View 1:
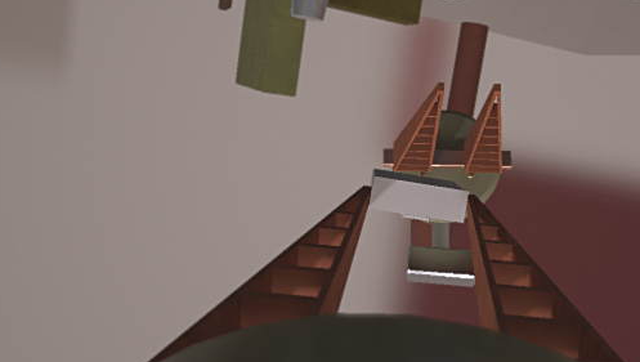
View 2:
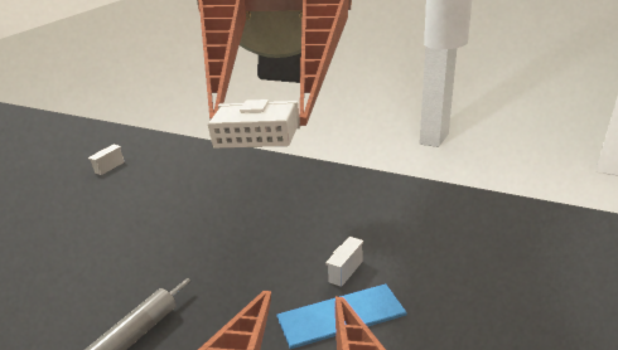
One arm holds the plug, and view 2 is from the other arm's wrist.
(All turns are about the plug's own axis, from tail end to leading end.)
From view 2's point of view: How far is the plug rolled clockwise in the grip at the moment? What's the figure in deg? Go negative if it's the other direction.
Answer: -6
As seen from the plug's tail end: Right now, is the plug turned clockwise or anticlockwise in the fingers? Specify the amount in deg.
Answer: 6° clockwise
